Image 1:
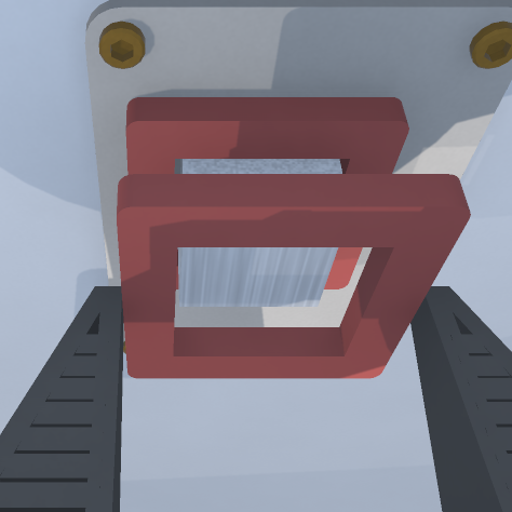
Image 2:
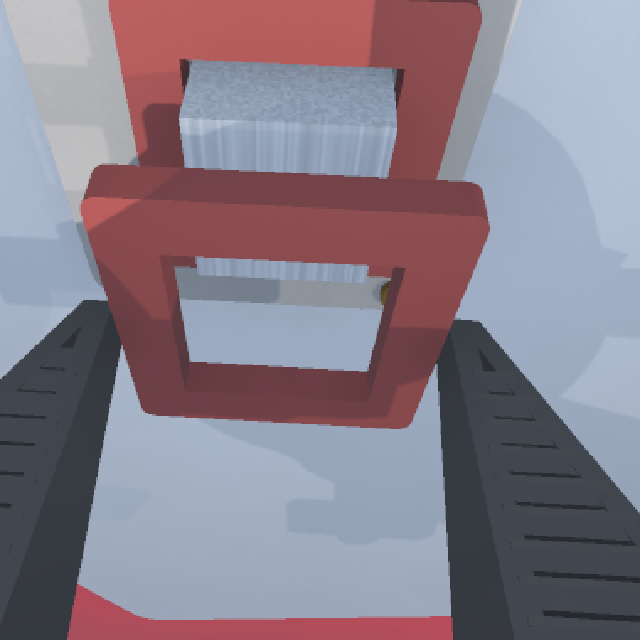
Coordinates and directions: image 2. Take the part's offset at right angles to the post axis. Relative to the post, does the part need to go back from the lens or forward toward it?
Forward toward the lens, 9 mm.
